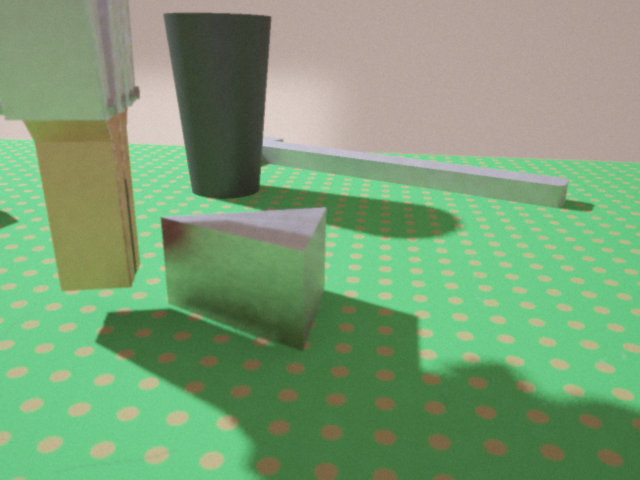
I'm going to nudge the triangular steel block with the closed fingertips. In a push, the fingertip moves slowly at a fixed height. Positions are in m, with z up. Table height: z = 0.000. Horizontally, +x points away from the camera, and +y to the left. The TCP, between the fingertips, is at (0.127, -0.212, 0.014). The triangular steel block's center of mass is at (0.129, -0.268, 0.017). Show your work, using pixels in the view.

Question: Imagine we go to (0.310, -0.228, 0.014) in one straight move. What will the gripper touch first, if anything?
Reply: Path of the gripper's tip: (103, 276) to (230, 164)
Height above the table: 0.014 m to 0.014 m
After 0.108 m, a finger hits the cup at (210, 12).
Answer: The cup
